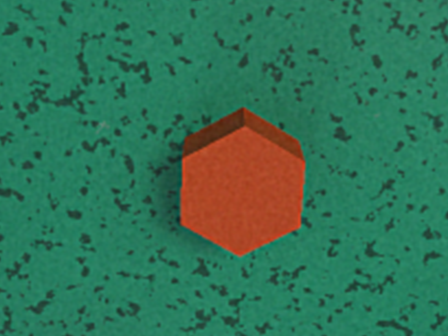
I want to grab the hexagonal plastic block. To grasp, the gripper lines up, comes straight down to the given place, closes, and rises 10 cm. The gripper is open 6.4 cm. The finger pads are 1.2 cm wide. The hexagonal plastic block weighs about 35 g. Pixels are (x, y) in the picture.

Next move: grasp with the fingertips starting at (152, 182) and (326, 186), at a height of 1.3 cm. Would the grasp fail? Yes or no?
No
